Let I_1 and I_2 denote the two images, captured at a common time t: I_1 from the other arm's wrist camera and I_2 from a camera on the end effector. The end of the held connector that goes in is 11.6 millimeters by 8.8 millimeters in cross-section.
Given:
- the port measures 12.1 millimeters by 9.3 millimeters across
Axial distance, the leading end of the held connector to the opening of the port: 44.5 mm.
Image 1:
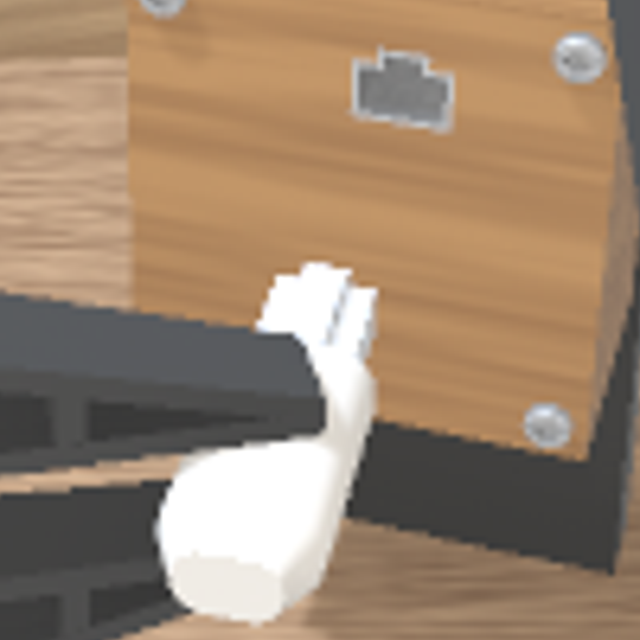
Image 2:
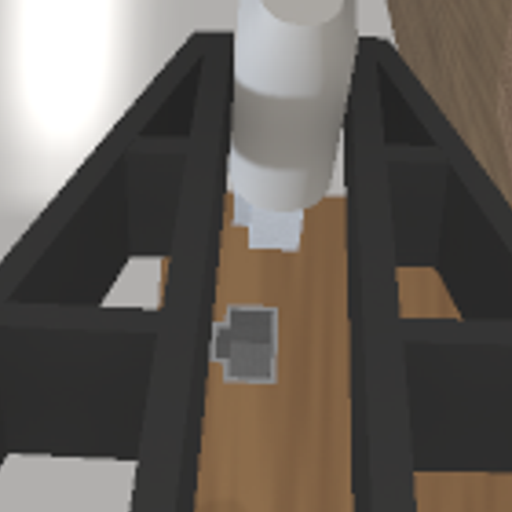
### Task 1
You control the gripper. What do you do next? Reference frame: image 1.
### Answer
Swing the held connector's tail end 4° to the left, pivoting on its tip. Shift the held connector 2.7 mm to the left and 1.7 mm toward the viewer. Then guide it straight in.
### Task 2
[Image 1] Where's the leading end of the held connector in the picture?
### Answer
[327, 303]
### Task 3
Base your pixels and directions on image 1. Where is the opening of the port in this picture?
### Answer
[401, 95]
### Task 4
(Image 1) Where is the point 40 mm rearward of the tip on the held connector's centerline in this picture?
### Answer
[245, 532]
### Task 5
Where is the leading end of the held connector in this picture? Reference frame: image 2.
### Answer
[274, 212]
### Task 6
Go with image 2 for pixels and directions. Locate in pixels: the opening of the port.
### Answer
[250, 344]
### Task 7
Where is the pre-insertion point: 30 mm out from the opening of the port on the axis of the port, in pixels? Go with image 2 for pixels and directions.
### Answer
[253, 269]
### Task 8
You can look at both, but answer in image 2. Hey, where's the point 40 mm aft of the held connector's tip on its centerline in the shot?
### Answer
[296, 29]
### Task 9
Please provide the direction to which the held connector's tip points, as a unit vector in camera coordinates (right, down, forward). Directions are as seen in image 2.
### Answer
[-0.04, 0.50, 0.86]
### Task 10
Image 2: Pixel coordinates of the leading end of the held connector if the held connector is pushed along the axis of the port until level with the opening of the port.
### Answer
[266, 333]
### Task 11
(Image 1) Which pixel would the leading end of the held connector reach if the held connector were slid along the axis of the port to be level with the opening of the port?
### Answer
[415, 114]
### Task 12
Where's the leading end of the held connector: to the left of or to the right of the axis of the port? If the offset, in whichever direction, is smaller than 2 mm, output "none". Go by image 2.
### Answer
Right
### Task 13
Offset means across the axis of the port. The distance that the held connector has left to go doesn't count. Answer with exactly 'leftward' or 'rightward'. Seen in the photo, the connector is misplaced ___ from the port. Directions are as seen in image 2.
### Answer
rightward
